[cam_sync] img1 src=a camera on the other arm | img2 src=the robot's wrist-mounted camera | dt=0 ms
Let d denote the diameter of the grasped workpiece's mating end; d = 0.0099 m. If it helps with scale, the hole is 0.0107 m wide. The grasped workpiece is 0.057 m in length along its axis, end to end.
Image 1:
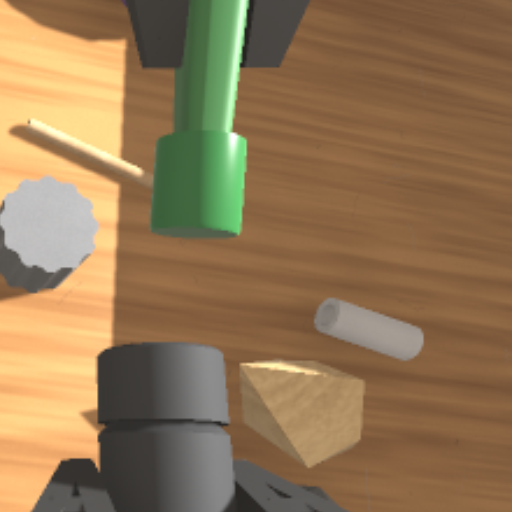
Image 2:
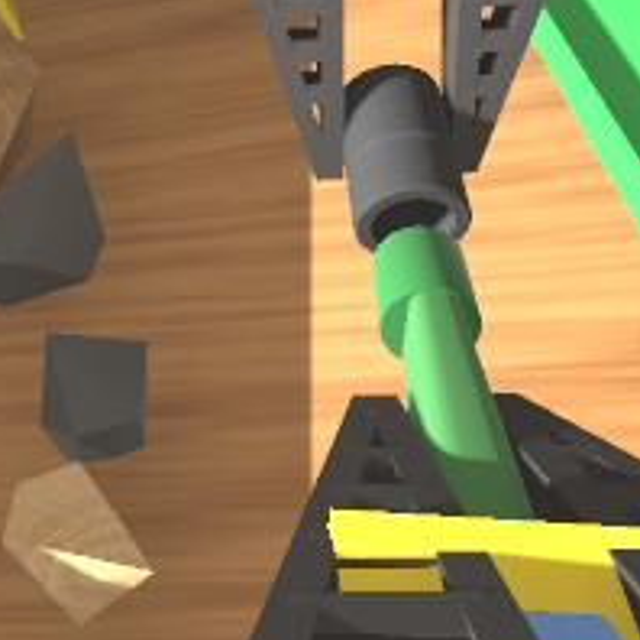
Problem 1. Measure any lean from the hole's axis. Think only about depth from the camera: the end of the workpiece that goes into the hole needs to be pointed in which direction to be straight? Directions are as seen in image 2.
Toward the camera
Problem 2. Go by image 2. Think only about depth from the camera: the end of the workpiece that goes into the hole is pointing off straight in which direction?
Away from the camera
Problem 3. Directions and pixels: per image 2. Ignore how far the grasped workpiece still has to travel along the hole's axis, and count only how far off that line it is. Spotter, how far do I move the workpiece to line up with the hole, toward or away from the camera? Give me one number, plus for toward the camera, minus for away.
-9.5 mm
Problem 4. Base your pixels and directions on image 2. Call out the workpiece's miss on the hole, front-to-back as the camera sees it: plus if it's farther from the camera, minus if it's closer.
-9.5 mm
